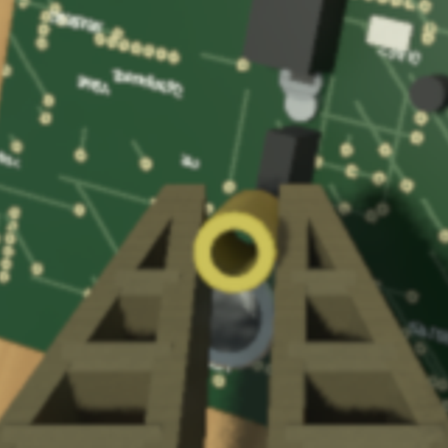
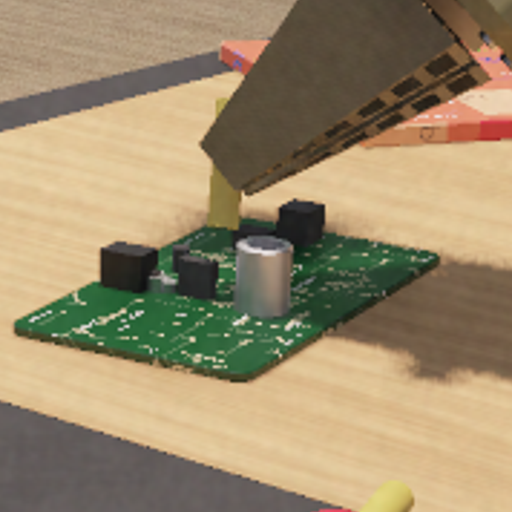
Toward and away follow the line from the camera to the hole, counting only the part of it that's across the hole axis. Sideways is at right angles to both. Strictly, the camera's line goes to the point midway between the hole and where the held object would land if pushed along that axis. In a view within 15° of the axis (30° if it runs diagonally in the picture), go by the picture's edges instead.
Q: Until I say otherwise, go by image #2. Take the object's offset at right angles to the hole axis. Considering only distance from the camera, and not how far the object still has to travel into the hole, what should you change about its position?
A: Move it closer to the camera
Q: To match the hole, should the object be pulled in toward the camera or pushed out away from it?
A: Pulled in
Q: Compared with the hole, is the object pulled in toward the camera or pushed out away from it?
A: Pushed out
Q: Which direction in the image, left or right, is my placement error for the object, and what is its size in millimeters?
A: Left, 9.6 mm
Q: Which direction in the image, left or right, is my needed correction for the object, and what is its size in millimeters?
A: Right, 9.6 mm
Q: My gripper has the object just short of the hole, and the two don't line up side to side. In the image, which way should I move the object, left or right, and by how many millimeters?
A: Right, 9.6 mm
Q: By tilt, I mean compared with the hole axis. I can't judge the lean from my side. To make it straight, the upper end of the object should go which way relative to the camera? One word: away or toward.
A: toward
